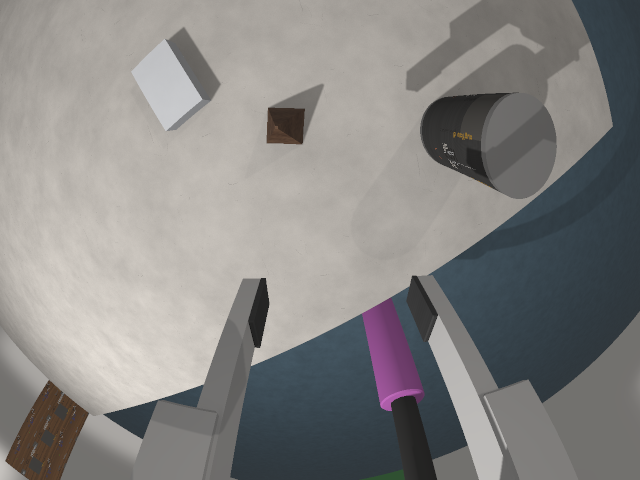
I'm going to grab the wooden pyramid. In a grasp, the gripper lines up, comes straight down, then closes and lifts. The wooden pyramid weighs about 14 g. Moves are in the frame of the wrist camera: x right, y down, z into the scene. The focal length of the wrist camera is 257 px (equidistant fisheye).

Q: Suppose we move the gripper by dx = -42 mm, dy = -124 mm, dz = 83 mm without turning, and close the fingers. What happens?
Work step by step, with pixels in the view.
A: Open fingertips: (242, 118) and (317, 115)
Their height above the table: 28 mm
Way in: clear.
The fingers overlap it by 26 mm from their tips.
Width at the pads: 17 mm
Once gripped, the pads press on it about 15° from head-on.
Weight: about 14 g
Center of mass: (283, 126), 5 mm horizontally from the middle of where it's gripped
The pads can hold that.
Answer: It's held firmly, and lifts cleanly.

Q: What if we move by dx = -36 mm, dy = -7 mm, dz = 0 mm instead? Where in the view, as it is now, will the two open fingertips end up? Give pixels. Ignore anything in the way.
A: (194, 272) and (329, 274)

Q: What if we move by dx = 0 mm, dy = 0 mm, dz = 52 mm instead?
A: (284, 275) and (382, 273)

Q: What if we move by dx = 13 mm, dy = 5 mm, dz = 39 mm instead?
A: (302, 287) and (406, 284)

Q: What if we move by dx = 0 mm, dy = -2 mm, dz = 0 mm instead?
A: (267, 287) and (408, 284)
